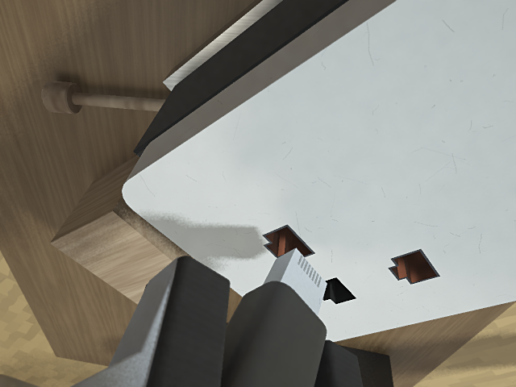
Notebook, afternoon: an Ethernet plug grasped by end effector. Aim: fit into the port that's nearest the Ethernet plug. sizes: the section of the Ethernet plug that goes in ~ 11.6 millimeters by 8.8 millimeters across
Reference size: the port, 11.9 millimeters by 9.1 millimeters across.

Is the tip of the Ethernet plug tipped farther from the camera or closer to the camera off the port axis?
Farther
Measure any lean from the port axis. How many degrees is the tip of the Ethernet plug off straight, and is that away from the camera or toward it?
14°, away from the camera
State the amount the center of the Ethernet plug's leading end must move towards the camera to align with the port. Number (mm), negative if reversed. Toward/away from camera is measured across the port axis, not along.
-2.5
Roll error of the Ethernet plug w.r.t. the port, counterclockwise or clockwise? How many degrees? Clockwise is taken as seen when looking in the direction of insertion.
9° counterclockwise
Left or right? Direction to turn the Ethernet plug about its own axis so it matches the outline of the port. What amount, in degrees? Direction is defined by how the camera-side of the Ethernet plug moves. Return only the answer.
9° right
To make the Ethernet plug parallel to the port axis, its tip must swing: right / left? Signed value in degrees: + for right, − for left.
-13
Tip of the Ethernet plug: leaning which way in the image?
Right
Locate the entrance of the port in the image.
(289, 244)
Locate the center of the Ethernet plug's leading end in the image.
(301, 270)
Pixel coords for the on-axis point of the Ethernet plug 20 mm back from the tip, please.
(276, 333)
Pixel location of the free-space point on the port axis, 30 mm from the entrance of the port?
(280, 356)
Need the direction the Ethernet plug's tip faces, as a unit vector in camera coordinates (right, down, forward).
[0.33, -0.45, 0.83]
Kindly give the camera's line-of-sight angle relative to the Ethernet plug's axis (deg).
41
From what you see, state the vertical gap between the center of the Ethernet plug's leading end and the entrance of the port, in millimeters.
10.0
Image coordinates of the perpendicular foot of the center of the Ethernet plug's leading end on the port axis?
(286, 275)
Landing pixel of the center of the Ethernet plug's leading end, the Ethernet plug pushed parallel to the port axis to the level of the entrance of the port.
(302, 239)
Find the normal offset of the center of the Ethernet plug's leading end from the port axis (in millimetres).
4.3
